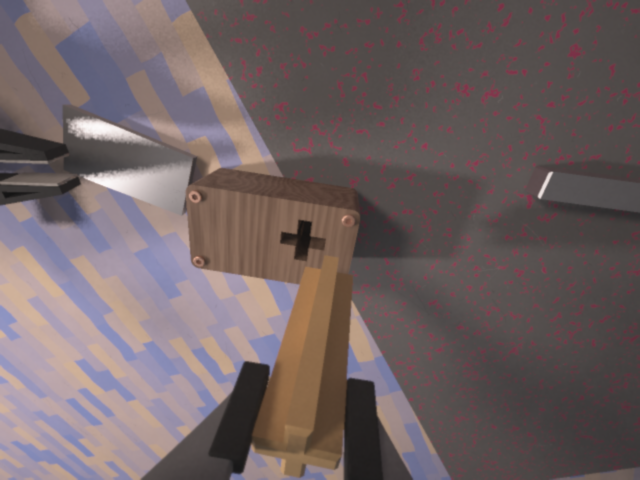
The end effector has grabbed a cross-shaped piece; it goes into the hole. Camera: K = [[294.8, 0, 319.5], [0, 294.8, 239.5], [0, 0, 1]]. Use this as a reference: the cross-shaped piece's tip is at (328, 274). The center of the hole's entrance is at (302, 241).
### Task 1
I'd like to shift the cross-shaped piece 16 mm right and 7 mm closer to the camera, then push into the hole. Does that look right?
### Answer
No. That move goes the wrong way. Tilt the cross-shaped piece's back end 2° right and 3° closer to the camera, pivoting on its leading end. Shift the cross-shaped piece 16 mm left and 7 mm closer to the camera. Then slide it straight in.
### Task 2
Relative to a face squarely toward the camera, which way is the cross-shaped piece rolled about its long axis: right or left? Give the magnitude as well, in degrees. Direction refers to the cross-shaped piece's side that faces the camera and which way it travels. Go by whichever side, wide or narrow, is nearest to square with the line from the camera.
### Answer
1° left
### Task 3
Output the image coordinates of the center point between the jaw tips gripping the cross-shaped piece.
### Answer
(307, 377)
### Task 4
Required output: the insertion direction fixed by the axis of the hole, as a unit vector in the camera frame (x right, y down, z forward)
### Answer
[0.08, -0.44, 0.89]
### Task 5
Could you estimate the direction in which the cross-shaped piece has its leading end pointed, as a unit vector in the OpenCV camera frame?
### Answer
[0.13, -0.48, 0.87]
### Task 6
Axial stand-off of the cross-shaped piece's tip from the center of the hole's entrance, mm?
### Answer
15 mm
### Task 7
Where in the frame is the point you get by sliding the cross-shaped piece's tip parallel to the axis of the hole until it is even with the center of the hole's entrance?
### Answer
(330, 259)
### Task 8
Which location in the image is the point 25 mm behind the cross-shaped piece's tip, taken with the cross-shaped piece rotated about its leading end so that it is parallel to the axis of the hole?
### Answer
(325, 308)
